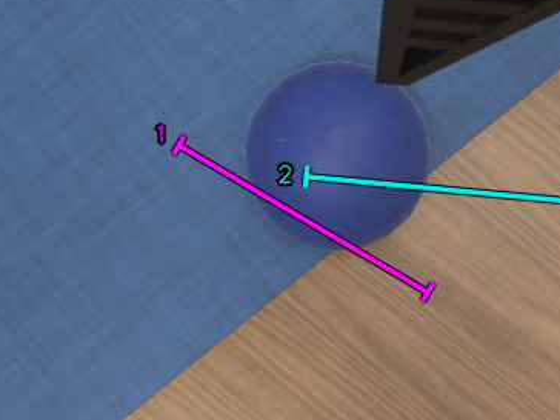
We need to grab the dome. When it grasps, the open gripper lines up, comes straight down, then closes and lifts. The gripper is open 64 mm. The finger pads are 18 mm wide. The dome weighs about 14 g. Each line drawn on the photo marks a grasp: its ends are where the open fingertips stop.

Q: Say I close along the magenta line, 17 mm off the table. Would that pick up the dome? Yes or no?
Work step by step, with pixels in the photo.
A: Open fingertips: (178, 145) and (427, 292)
Way in: clear.
The fingers overlap it by 3 mm from their tips.
They meet a corner or a slope.
That's too steep for friction to hold.
Answer: No
